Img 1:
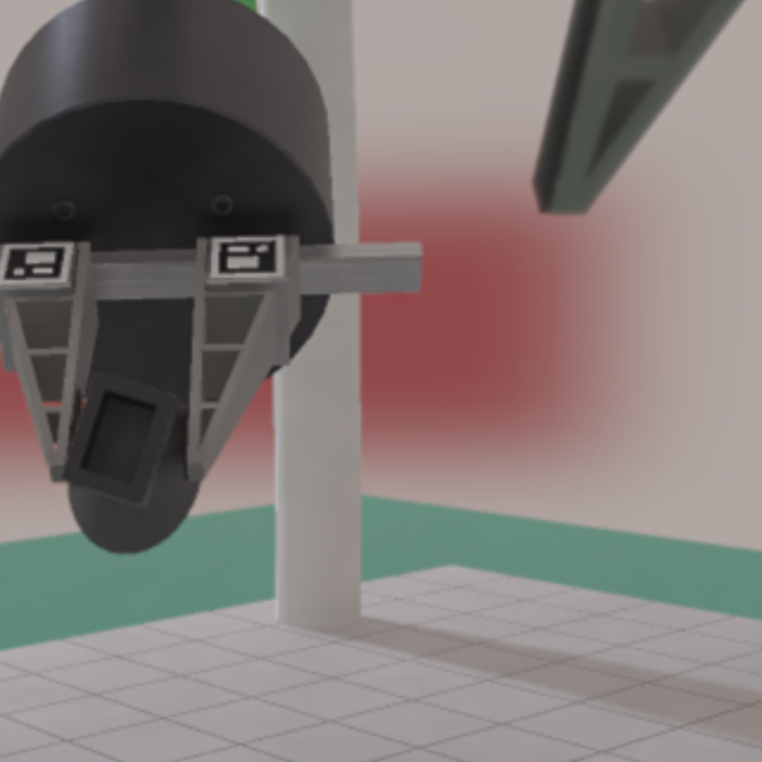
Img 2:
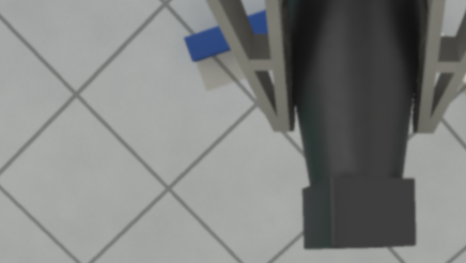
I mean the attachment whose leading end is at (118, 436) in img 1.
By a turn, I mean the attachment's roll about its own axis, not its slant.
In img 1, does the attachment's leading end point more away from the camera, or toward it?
toward

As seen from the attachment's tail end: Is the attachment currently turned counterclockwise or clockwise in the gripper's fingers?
counterclockwise

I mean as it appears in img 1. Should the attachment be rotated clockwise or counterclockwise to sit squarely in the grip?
counterclockwise

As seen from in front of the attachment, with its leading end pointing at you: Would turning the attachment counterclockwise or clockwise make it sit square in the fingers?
counterclockwise
